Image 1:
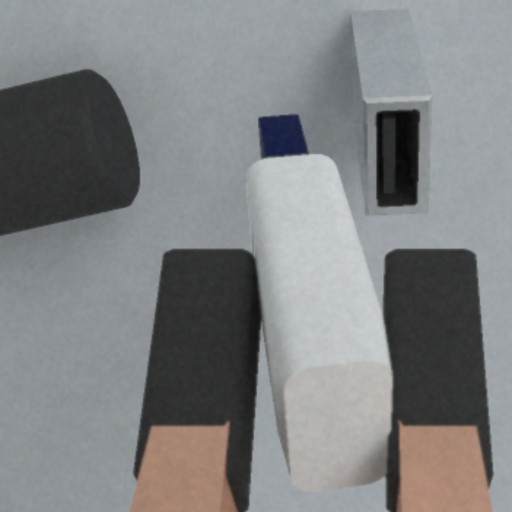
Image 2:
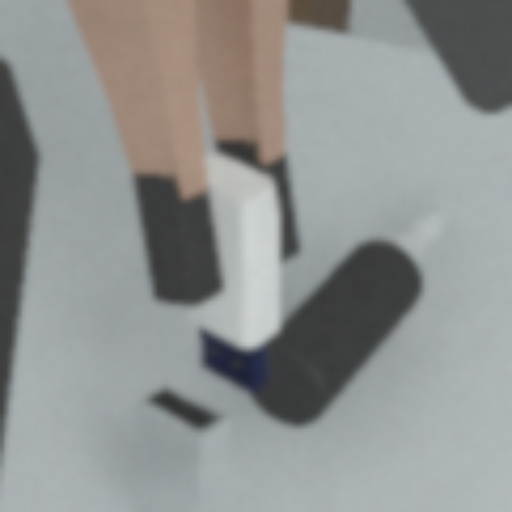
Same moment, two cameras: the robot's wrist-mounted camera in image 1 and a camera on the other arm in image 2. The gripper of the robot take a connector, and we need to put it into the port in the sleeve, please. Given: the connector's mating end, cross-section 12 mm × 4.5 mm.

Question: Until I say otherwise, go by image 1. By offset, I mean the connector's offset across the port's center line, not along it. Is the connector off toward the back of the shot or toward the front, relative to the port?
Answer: Toward the front

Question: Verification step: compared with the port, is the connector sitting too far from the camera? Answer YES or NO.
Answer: NO

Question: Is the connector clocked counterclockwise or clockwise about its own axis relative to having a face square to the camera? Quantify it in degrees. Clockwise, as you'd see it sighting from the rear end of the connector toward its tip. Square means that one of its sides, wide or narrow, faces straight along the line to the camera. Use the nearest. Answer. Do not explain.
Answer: clockwise, 8°

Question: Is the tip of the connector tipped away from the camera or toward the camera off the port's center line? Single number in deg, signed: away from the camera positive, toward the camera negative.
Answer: -1

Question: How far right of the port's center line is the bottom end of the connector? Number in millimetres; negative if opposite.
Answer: -13.2

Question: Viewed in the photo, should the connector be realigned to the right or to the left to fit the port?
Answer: Right
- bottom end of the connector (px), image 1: [281, 163]
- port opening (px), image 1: [397, 160]
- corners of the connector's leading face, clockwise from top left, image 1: [257, 115], [298, 112], [303, 206], [265, 210]
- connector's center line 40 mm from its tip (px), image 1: [335, 410]
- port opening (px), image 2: [182, 408]
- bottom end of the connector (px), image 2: [234, 375]
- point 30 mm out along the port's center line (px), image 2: [189, 260]
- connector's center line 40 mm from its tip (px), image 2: [229, 188]
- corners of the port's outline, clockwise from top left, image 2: [145, 400], [164, 388], [219, 417], [200, 430]
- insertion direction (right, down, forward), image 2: [-0.11, 0.85, 0.52]
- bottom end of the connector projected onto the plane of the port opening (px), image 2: [234, 377]
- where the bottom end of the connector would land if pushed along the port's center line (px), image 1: [281, 161]

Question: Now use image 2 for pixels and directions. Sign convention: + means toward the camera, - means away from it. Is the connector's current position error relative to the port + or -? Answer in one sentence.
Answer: The error is -.

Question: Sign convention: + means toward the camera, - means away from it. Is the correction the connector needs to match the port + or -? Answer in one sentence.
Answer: The correction is +.
